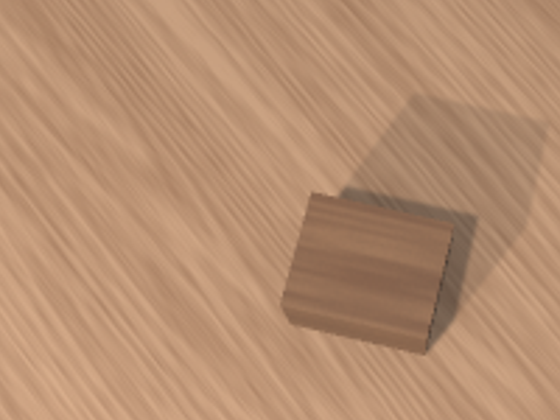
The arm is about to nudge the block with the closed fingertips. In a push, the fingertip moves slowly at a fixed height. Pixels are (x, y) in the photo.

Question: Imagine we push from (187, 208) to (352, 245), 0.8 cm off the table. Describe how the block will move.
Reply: It slides, and turns clockwise by about 30° (seen from above).
